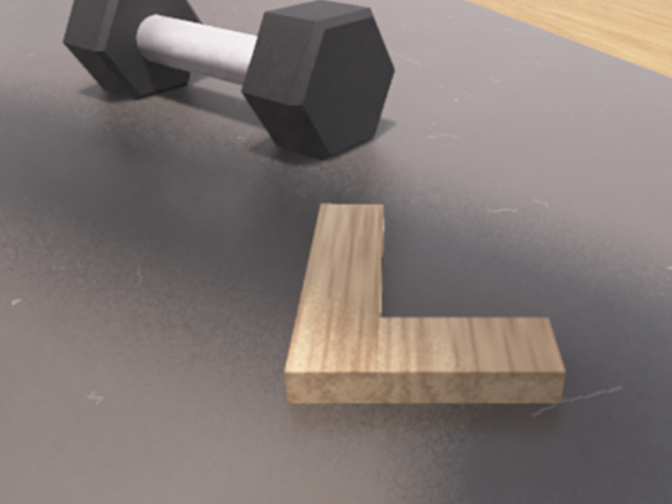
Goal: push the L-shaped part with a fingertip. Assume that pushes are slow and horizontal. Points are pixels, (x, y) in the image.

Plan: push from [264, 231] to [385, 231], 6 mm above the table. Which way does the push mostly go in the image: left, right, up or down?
right

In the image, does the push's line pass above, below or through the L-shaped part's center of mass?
Above it

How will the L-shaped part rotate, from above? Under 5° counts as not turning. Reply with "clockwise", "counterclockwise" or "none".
clockwise
